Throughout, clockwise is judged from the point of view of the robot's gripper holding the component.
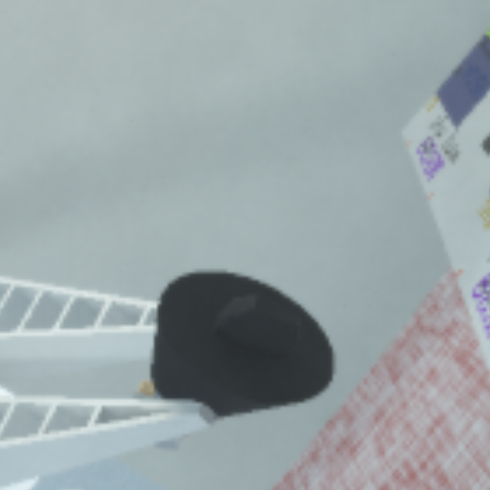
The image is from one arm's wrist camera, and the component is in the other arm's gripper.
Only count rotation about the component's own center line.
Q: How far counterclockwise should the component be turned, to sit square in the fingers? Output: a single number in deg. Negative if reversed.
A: 8

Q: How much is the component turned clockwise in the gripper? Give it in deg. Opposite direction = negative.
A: 8
